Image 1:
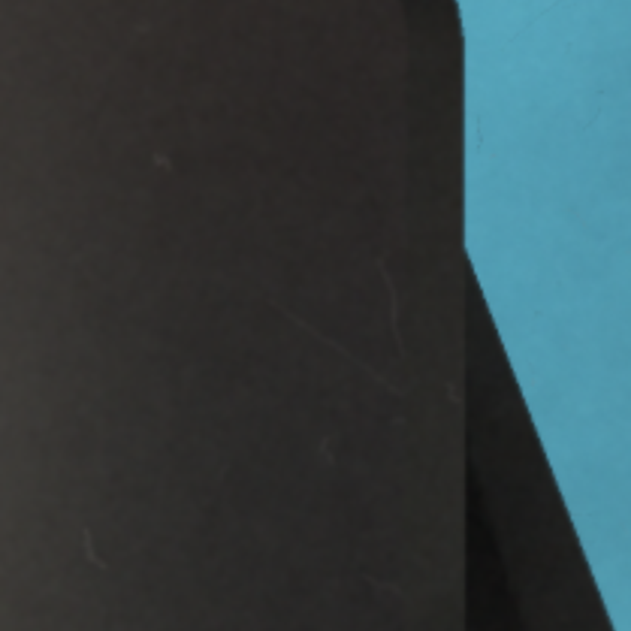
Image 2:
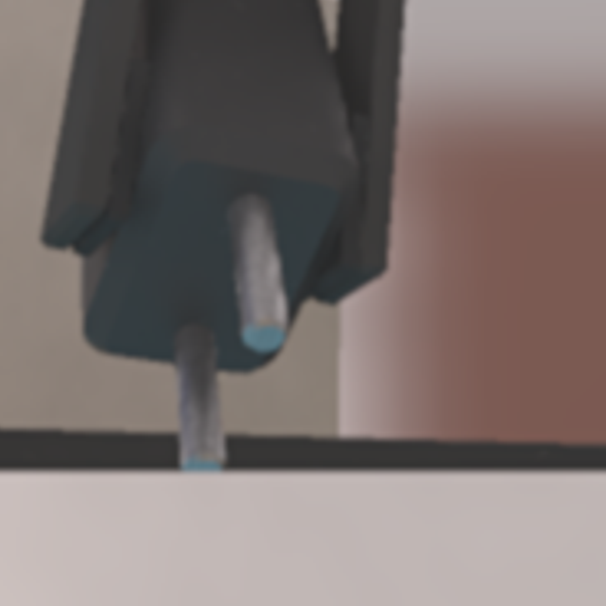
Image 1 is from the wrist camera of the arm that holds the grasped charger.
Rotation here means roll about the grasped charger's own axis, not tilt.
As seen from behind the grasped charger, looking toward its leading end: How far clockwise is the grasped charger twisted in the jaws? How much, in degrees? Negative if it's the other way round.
3
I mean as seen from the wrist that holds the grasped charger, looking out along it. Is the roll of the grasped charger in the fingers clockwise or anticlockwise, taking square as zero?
Clockwise
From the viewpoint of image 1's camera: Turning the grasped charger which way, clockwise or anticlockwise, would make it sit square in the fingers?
Anticlockwise
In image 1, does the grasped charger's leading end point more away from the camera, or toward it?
Away
